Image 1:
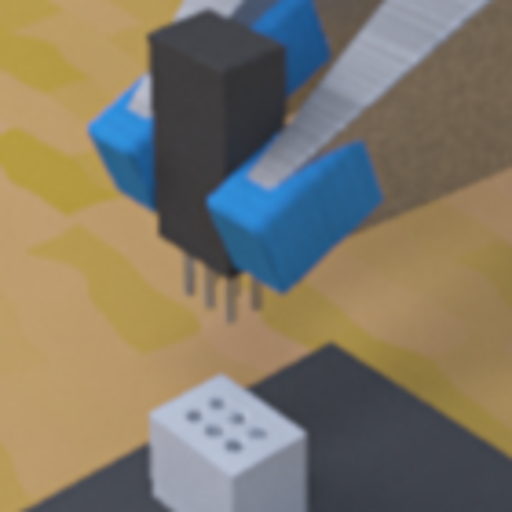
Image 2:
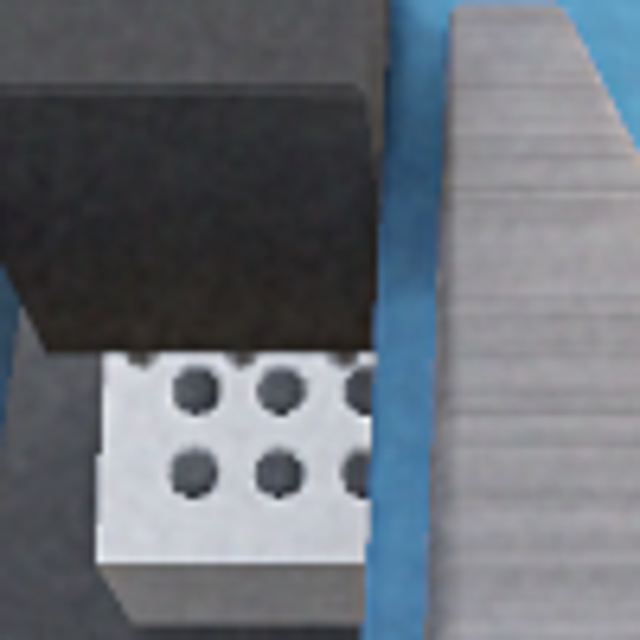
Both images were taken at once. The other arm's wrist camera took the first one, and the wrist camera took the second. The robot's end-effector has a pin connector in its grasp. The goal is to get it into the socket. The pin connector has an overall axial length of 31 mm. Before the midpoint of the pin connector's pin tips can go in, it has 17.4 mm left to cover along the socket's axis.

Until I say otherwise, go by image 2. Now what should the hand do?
It's lined up and straight, so guide it straight in.
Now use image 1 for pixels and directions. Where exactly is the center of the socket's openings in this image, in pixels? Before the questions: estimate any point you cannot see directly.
[226, 423]
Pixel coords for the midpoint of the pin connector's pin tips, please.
[222, 299]
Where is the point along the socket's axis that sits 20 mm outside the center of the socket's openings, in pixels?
[223, 279]
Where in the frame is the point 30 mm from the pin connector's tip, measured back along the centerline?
[216, 47]
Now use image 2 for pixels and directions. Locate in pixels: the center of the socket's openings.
[279, 431]
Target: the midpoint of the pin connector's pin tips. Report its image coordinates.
[243, 303]
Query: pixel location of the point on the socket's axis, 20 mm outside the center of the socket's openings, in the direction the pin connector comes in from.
[235, 284]
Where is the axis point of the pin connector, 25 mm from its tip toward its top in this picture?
[170, 38]
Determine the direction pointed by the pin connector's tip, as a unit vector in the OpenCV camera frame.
[-0.01, 0.32, 0.95]
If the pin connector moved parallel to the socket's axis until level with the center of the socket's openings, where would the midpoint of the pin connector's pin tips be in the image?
[280, 428]
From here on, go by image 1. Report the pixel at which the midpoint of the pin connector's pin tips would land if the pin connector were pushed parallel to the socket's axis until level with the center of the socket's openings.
[225, 423]
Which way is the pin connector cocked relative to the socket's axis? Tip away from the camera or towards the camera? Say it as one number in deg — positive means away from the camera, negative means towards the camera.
-0.3
